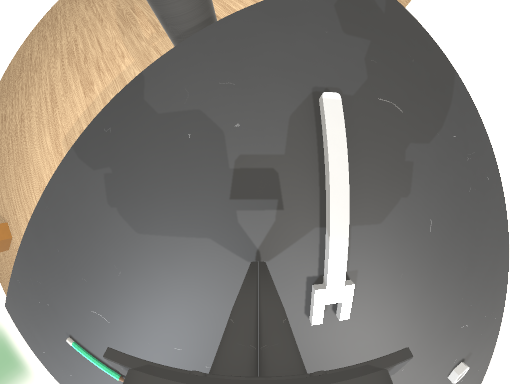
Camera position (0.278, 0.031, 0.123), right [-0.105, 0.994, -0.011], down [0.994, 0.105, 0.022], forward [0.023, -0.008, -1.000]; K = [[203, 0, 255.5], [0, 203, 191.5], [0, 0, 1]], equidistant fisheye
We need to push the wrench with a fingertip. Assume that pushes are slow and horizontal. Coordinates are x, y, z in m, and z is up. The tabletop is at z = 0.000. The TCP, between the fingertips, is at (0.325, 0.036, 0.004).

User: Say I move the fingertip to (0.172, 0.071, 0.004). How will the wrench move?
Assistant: It slides along with almost no turn.

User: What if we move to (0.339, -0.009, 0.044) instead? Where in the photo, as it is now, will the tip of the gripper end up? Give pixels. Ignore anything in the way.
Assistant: (163, 305)

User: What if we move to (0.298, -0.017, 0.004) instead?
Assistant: (177, 211)
